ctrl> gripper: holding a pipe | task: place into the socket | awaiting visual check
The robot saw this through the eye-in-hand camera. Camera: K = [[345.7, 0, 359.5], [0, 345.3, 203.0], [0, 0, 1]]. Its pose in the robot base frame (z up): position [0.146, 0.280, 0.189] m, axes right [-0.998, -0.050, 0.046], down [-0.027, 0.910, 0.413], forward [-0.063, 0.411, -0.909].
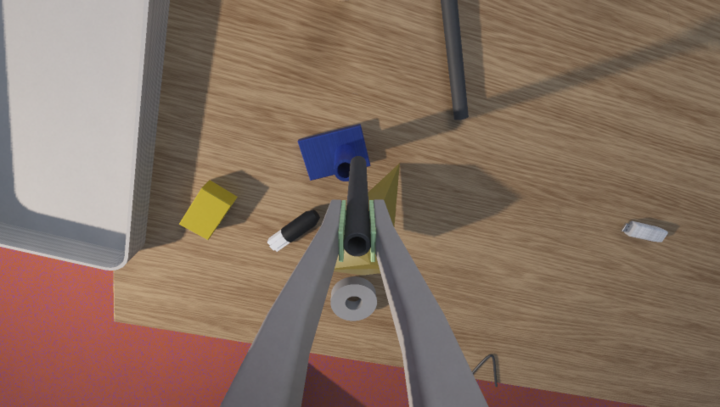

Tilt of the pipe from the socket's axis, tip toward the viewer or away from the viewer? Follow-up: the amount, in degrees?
1° away

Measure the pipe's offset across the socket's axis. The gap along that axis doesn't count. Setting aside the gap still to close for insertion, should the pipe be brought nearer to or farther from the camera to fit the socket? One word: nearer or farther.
farther

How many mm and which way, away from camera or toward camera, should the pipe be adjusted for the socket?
4.1 mm away from the camera.

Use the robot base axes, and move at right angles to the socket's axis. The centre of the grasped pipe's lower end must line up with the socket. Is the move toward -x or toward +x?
+x

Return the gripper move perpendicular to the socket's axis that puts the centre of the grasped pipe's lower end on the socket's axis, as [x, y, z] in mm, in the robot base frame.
[8.1, 5.1, 0.0]

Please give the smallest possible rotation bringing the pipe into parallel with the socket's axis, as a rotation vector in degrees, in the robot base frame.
[-1, -3, 0]

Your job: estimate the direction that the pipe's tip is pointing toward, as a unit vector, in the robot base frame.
[-0.05, 0.01, -1.00]

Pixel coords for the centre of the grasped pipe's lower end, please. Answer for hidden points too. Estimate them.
[358, 163]

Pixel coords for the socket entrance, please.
[345, 170]

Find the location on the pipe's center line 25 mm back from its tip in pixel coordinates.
[358, 176]

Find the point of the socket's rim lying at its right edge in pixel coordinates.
[353, 169]

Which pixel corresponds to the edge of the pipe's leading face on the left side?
[350, 164]

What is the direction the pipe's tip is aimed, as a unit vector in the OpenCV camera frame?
[0.00, -0.40, 0.92]

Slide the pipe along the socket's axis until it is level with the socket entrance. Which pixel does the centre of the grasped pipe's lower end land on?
[358, 163]

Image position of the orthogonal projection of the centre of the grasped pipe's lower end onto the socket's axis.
[345, 170]
